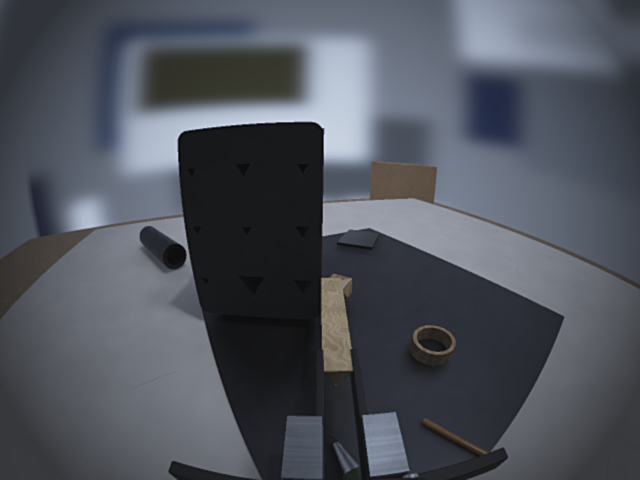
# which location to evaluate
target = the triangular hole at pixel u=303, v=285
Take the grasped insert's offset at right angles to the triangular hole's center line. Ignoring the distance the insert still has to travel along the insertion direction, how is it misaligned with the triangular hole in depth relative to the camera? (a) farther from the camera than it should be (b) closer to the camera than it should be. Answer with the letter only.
b
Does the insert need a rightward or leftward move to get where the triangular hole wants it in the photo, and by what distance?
Leftward, 22 mm
